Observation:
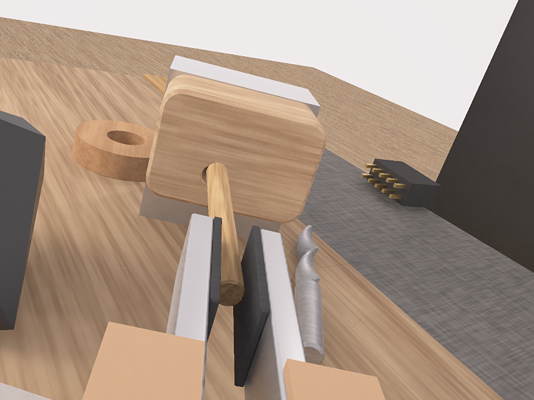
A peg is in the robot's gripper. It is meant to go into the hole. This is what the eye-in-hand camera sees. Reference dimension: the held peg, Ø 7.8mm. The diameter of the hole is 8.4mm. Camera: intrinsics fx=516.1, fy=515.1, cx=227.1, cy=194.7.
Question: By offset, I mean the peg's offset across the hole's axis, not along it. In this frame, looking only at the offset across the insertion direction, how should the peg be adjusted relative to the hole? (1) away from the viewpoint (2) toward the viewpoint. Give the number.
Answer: 1
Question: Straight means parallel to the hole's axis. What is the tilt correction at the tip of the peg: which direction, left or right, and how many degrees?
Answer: Right, 2°
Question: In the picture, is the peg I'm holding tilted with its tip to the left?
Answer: Yes
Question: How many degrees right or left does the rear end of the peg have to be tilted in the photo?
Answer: 2° left.
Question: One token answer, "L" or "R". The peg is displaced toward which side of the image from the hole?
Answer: R
